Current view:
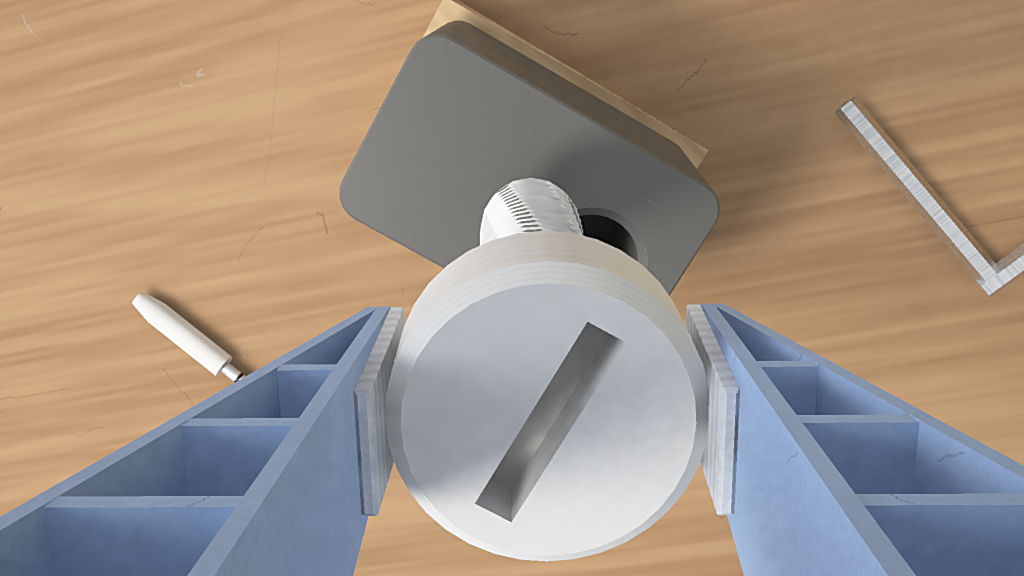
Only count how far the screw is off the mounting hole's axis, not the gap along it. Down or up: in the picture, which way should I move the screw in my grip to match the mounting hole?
down
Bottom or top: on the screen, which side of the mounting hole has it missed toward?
top
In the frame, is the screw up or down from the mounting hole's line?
It's up from the line in the frame.
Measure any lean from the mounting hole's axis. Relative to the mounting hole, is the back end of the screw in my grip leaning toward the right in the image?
Yes
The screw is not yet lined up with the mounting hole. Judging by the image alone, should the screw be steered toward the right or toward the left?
Toward the right
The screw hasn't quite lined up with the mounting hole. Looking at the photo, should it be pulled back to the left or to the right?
It should be pulled back to the right.
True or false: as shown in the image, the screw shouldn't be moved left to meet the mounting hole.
True
